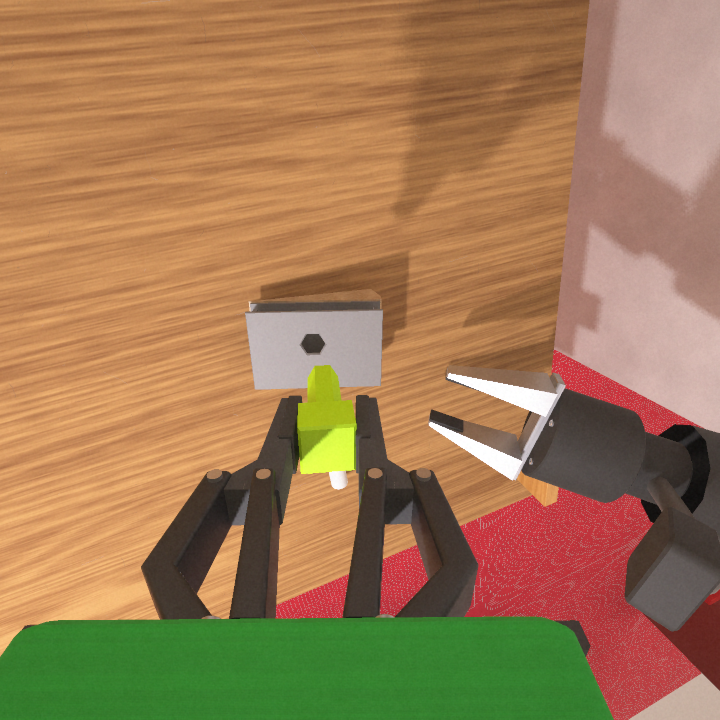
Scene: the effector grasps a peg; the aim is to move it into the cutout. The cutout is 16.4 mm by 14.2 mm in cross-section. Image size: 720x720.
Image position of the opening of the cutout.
(313, 344)
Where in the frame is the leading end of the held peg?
(322, 376)
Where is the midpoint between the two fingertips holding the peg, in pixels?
(329, 413)
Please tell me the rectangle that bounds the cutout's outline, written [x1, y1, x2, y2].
[301, 334, 324, 354]
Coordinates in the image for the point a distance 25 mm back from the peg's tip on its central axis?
(324, 401)
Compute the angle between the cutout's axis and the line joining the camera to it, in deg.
23.9
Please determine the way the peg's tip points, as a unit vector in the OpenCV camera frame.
[-0.11, -0.42, 0.90]
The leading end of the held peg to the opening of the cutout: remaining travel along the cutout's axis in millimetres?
70.7 mm
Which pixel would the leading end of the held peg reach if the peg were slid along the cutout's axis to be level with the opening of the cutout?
(325, 325)
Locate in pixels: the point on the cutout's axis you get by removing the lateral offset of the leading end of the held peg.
(307, 399)
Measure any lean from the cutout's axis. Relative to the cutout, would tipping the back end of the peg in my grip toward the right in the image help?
No
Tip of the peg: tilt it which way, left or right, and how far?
3.0° to the right
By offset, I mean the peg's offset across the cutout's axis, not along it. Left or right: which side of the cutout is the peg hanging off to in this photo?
right
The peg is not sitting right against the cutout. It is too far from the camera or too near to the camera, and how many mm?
Too near to the camera, by 14.3 mm.
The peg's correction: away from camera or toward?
Away from the camera.
